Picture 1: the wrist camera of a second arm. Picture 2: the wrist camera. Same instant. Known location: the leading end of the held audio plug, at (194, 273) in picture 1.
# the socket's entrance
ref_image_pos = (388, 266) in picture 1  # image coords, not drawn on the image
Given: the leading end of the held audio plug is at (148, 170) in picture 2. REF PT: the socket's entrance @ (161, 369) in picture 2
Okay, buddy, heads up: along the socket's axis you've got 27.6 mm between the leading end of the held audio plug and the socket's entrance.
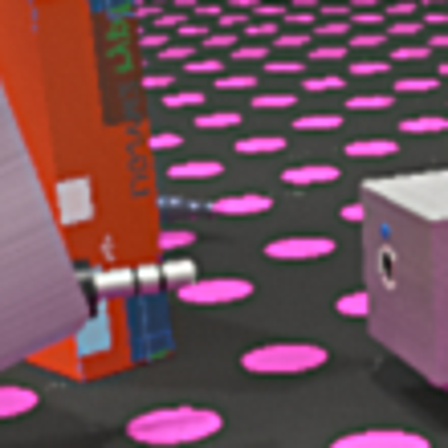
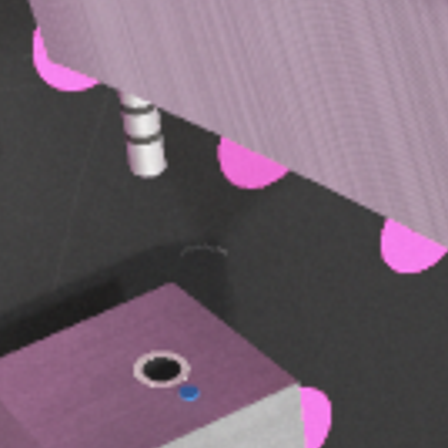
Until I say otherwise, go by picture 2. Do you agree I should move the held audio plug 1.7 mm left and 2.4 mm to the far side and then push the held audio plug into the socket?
Yes. It's already straight, so go ahead.
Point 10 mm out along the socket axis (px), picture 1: (320, 276)
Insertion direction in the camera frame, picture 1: [0.95, -0.19, 0.26]
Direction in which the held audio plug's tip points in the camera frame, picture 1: [0.95, -0.19, 0.26]
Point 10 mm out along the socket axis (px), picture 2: (150, 296)
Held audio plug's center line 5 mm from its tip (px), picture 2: (142, 129)
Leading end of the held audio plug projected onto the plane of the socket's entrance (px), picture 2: (179, 383)
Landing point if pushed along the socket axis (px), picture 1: (386, 245)
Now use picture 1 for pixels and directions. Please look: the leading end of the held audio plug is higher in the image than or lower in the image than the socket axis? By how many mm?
2.9 mm higher
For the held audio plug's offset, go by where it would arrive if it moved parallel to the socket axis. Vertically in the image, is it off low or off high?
High
